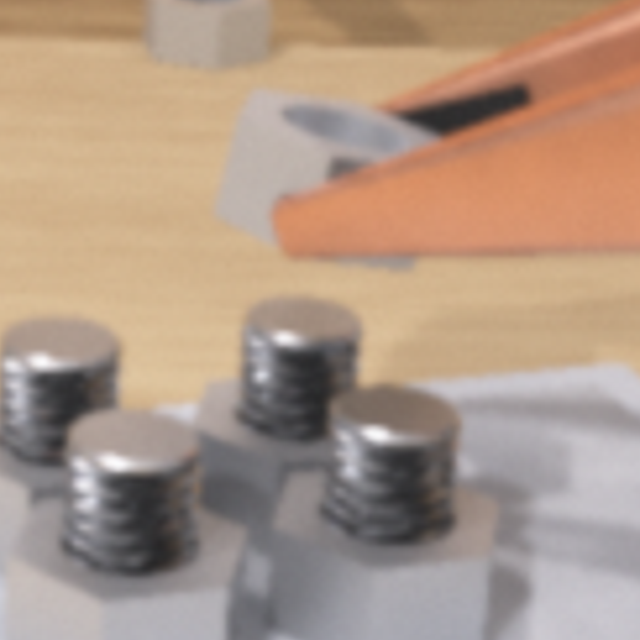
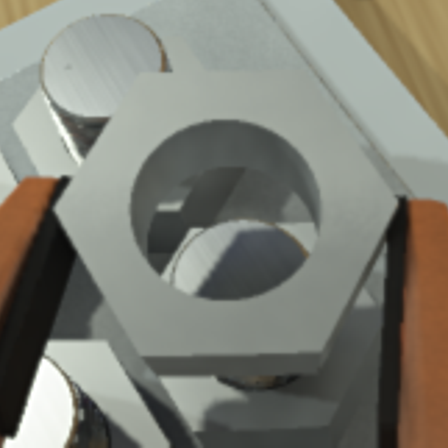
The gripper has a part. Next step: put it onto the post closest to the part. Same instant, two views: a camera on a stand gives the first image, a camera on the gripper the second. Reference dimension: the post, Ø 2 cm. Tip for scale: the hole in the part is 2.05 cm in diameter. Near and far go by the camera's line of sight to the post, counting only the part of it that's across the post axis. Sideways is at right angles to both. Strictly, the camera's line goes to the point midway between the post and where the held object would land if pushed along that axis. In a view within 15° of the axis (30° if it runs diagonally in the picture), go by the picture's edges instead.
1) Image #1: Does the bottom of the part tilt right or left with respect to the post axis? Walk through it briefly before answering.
Bottom at (319, 228)
10 mm back along its center line: (334, 169)
If it were straight, that would be at (323, 168)
The difference has a component of 10.9 px right
At about 6.37 px/mm, that's 10.9 / 6.37 = 1.7 mm
Its top leans asin(1.7 / 10) = 10° that way, so its bottom points left
=> Left

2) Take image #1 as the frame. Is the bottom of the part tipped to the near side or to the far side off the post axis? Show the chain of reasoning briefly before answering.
If it were straight, the part would be seen about 70° from end-on
It's seen about 73° from end-on
Its top leans 73 - 70 = 3° to the far side, so its bottom points to the near side
=> Near side

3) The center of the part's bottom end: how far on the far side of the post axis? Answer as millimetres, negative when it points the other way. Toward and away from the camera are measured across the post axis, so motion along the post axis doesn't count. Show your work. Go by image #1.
Image #1: bottom at (319, 228), post at (303, 317)
Image #2: bottom at (232, 246), post at (241, 281)
Let g be the gap along the axis, d the offset away from image #1's camera, and s the offset to the right in image #1
s ≈ 1.5 mm
In image #1 it looks 14.3 mm out along the axis: 0.93 g + 0.38 d = 14.3
In image #2 it looks 0.2 mm across the axis (right is positive): 0.99 d - 0.15 s = 0.2
Solving: g = 15.2 mm, d = 0.4 mm
=> 0.4
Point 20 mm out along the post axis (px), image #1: (311, 200)
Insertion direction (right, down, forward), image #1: [-0.04, 0.96, 0.29]
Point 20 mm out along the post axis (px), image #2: (222, 219)
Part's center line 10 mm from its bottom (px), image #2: (228, 225)
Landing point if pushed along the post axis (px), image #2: (246, 291)
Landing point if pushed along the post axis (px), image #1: (312, 317)
